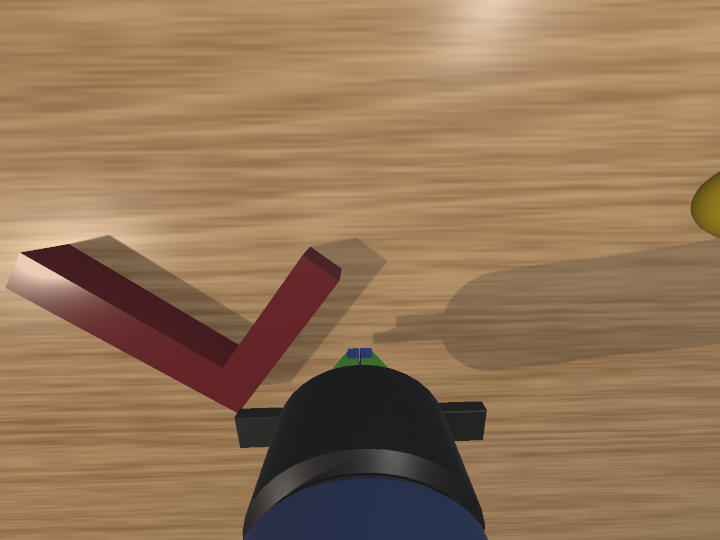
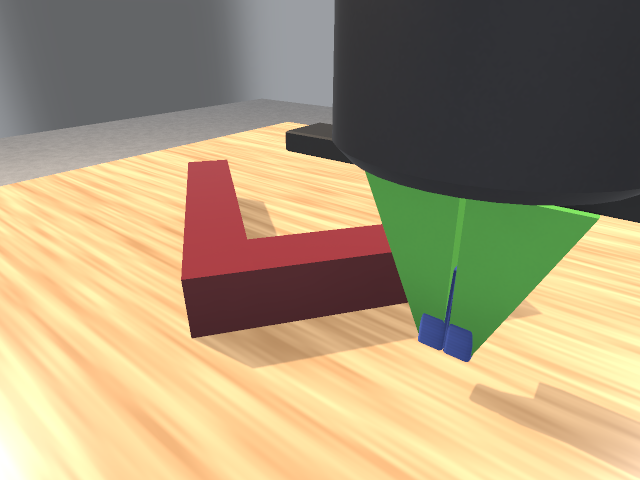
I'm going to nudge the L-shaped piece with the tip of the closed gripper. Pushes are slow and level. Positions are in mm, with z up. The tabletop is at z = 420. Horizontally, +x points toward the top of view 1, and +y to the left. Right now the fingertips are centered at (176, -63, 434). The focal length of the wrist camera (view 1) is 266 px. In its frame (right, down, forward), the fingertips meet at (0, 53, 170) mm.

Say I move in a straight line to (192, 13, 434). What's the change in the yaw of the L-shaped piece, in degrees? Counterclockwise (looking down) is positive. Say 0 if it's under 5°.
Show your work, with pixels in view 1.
The push goes from (359, 353) to (236, 331).
In view 1, it goes mostly left.
The center of mass is at (203, 325).
The push's line passes through the center of mass.
Pushing left, through the center of mass, slides it with almost no turn.
Answer: 0
